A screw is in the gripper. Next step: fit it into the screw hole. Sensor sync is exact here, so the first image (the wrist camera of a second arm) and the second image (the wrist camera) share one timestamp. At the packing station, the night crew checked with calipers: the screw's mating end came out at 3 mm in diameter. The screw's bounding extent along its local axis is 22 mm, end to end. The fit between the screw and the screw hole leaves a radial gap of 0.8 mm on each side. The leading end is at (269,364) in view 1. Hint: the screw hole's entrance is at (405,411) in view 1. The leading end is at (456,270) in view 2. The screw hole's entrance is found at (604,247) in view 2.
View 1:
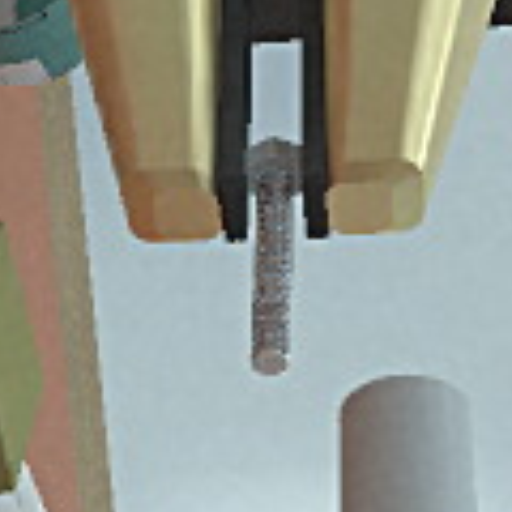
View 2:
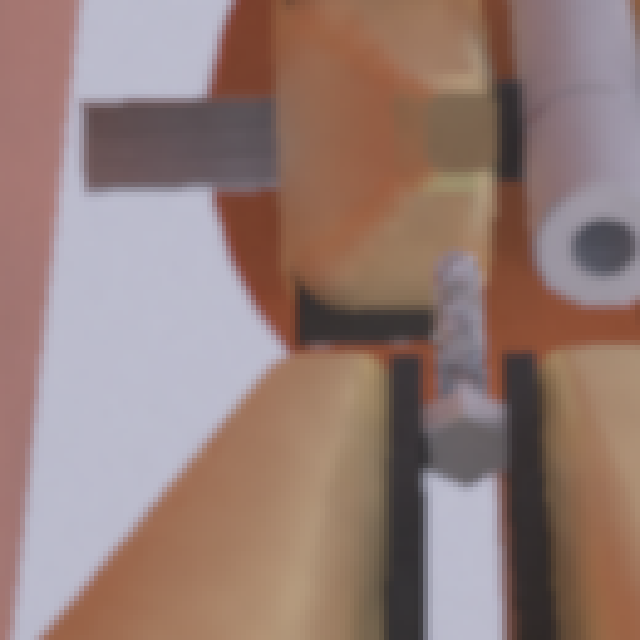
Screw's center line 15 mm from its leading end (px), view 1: (274,219)
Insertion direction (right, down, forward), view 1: [0.00, 0.82, -0.57]
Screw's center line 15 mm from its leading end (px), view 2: (462,388)
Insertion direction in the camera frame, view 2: [0.01, -0.48, 0.88]
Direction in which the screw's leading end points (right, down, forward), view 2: [0.00, -0.45, 0.89]
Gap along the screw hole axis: 6.6 mm
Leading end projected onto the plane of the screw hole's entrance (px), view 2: (454,222)
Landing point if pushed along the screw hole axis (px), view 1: (269,435)

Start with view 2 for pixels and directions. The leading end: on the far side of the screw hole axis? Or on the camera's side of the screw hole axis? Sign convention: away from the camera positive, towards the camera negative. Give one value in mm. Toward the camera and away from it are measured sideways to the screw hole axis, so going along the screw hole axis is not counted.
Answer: -2.9

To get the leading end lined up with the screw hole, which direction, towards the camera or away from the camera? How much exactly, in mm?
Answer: 2.9 mm away

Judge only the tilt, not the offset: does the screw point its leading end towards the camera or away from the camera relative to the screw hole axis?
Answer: Away
